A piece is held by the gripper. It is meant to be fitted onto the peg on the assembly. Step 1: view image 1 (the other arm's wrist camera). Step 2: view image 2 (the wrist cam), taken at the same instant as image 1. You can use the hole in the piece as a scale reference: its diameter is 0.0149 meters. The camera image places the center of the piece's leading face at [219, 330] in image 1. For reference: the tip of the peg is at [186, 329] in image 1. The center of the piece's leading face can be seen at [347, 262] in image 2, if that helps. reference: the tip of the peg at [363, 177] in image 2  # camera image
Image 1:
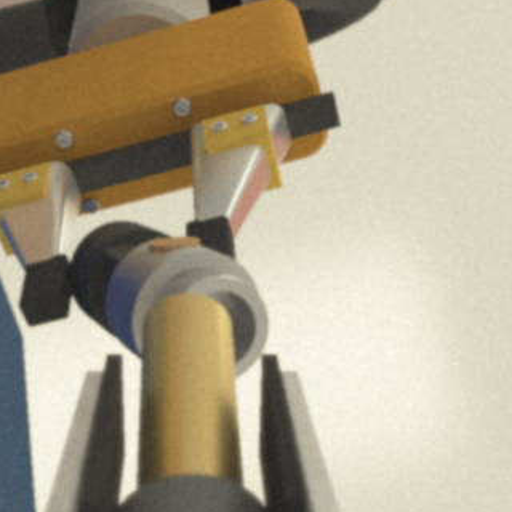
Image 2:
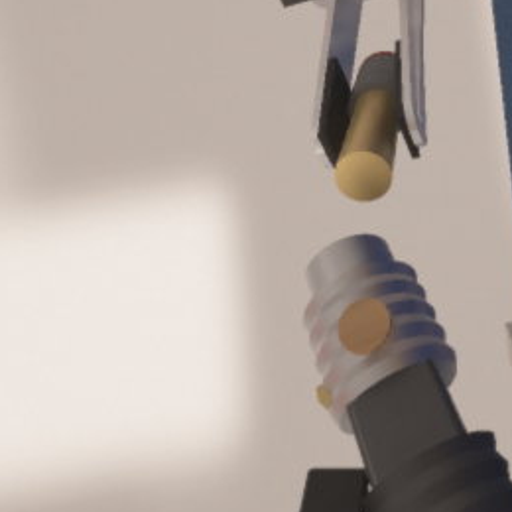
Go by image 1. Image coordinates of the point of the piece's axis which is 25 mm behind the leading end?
[175, 305]
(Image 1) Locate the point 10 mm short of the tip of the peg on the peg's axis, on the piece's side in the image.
[186, 294]
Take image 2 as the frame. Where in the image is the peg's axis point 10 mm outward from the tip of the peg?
[358, 198]
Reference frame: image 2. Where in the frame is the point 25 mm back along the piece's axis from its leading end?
[385, 360]
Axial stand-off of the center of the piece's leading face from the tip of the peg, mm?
16.0 mm
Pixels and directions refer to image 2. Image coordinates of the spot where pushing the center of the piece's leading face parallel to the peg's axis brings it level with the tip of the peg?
[356, 222]
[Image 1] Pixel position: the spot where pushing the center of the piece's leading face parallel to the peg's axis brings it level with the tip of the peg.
[222, 387]
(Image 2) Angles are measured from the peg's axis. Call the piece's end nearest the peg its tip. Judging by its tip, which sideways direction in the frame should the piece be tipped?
Right
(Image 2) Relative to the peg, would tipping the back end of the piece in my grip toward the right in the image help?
No
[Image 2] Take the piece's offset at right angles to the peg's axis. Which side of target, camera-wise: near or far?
Far.
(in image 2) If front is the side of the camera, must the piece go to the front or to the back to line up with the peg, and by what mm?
To the front, 13.9 mm.
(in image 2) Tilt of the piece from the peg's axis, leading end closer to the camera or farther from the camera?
closer
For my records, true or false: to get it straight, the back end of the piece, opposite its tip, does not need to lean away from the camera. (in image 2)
True
